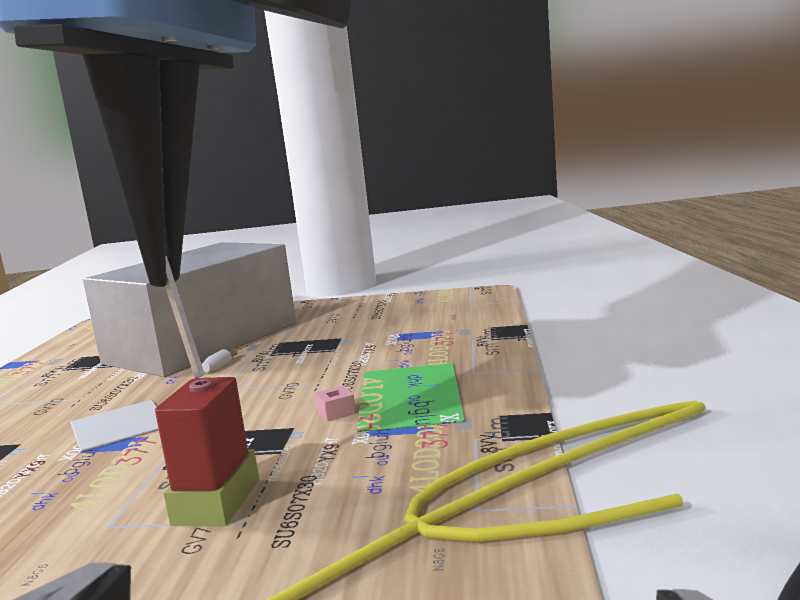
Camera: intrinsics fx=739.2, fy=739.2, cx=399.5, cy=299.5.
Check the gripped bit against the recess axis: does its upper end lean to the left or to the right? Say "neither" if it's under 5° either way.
Left
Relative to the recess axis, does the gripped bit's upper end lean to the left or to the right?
Left
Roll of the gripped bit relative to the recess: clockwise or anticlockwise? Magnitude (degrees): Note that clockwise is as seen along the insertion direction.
Unclear from this view: somewhere between 16° clockwise and 23° anticlockwise. A closer look or another angle would help.
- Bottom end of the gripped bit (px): (199, 376)
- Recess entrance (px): (201, 382)
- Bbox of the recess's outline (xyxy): [195, 380, 206, 385]
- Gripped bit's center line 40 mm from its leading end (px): (170, 284)
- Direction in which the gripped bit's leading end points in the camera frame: [0.23, 0.94, 0.25]
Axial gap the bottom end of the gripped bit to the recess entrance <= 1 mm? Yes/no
No
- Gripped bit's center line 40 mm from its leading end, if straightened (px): (182, 282)
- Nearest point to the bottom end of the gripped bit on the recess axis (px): (199, 375)
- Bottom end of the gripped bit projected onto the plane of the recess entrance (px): (201, 383)
